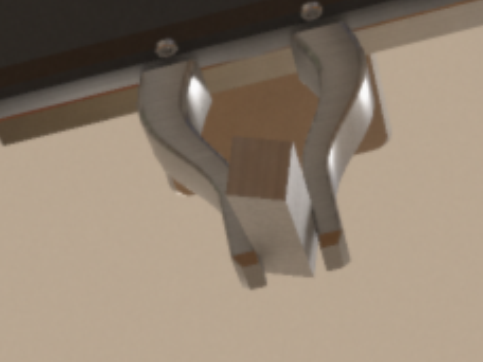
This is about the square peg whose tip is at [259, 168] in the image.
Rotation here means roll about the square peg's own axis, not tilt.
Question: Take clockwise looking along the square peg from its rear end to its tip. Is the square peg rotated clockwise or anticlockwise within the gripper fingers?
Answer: Anticlockwise
